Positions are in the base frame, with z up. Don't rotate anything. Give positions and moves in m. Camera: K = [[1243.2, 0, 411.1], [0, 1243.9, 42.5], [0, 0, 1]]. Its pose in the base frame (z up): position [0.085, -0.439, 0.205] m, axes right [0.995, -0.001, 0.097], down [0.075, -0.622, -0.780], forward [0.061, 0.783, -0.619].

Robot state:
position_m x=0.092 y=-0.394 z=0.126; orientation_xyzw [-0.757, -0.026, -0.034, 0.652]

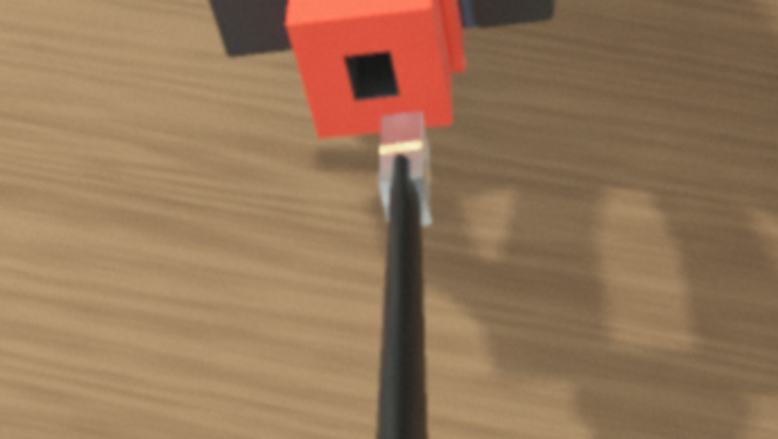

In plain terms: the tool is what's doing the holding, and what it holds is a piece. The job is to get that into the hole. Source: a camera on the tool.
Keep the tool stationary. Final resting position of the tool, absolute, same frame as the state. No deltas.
x=0.092 y=-0.394 z=0.126

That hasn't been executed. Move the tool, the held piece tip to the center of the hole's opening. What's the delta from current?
x=-0.004 y=0.010 z=-0.001
